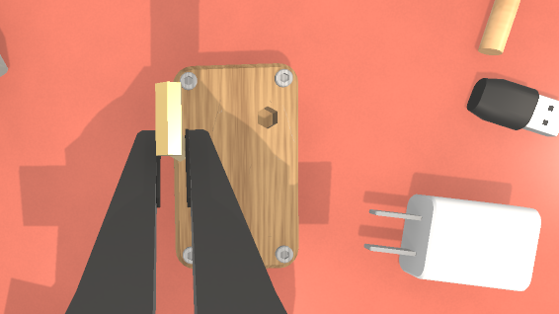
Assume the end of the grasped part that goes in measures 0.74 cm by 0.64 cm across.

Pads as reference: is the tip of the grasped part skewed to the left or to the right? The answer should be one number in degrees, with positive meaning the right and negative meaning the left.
5

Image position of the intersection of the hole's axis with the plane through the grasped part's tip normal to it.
(272, 115)

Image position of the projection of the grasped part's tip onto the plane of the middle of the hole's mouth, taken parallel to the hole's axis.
(179, 151)

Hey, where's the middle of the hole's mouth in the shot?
(267, 117)

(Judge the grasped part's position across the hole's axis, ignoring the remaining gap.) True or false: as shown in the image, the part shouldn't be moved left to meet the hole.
True

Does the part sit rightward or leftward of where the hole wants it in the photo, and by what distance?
Leftward, 30.3 mm

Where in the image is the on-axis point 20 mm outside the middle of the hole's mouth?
(279, 112)

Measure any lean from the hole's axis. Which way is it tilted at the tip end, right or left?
right

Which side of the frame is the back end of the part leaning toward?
Left

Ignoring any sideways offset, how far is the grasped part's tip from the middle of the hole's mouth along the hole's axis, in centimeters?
Can't tell exactly when looking along the axis: probably 0.20 to 2.20 cm. A side view would help.

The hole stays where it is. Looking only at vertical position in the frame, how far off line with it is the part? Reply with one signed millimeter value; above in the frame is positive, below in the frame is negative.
-11.6 mm

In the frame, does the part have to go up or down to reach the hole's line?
It has to go up in the frame.

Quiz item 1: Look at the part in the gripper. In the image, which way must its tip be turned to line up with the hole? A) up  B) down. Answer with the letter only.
A

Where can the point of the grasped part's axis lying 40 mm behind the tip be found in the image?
(169, 141)

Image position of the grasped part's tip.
(180, 150)
